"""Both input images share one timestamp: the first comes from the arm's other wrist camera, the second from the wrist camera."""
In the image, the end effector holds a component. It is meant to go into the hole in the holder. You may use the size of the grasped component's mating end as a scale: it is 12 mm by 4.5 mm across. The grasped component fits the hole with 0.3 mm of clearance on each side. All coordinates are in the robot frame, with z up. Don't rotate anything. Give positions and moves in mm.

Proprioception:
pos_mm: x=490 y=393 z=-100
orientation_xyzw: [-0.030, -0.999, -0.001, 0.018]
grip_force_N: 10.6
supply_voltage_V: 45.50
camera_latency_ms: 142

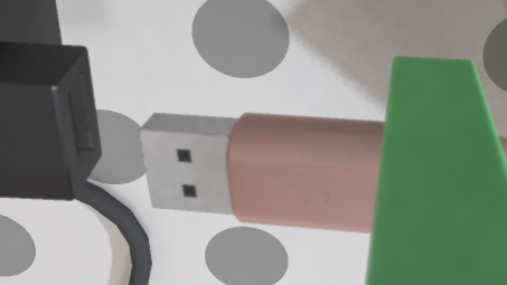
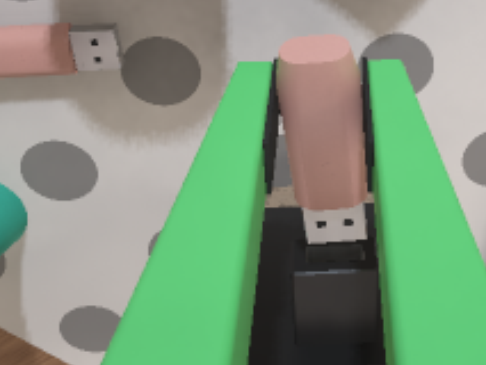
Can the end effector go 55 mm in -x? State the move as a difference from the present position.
x=-55 y=0 z=0
